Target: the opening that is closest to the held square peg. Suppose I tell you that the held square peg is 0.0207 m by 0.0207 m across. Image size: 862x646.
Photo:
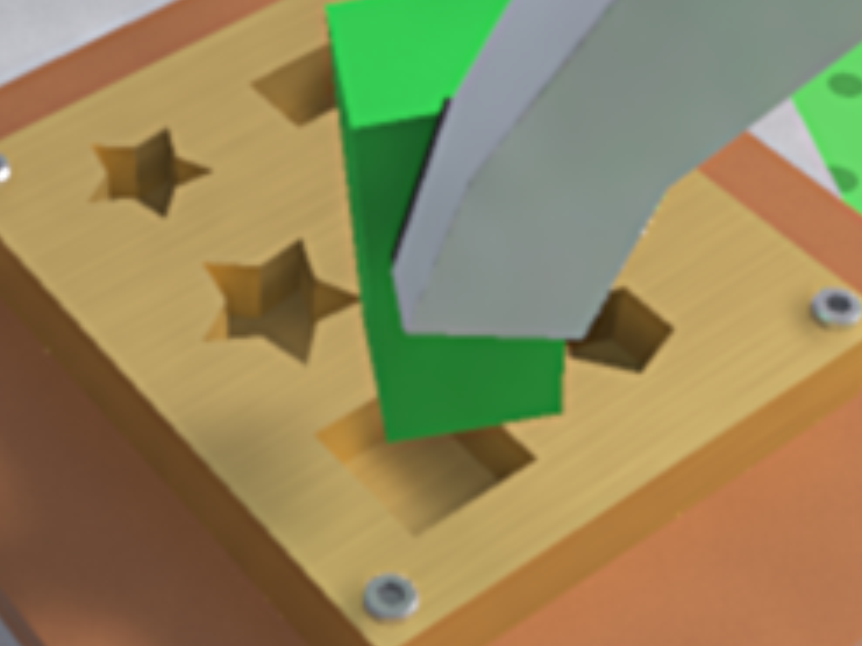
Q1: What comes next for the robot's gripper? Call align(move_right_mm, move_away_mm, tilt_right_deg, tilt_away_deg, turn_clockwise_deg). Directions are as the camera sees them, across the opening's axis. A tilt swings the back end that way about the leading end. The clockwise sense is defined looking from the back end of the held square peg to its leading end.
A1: align(-2.8, 3.6, 8, -2, -31)
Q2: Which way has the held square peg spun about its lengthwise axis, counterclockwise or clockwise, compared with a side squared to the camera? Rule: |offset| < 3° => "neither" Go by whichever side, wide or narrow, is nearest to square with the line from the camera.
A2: Counterclockwise
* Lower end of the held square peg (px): (459, 365)
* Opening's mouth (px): (425, 446)
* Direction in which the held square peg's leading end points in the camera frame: [0.17, 0.62, 0.76]
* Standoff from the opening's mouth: 21.3 mm
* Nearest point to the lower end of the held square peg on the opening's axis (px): (439, 340)
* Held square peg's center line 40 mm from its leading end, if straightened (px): (498, 111)
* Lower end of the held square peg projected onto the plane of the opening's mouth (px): (443, 470)
